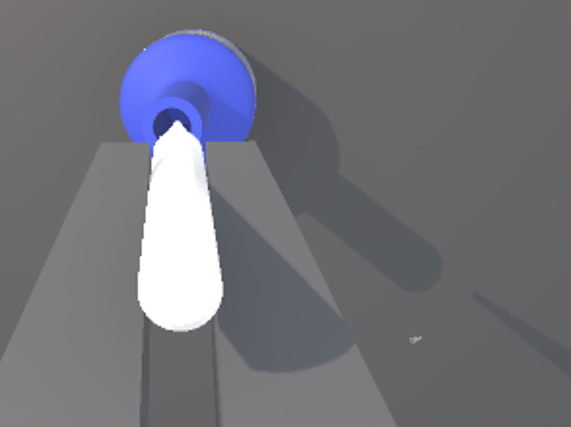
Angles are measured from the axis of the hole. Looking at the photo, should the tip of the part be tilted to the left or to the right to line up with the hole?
To the right.
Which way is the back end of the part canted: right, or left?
It's canted right.
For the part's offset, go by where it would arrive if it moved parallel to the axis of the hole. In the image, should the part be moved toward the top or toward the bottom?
Bottom
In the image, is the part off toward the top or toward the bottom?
Top
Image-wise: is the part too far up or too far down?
Too far up
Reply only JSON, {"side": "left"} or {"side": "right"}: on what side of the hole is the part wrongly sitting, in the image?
{"side": "right"}
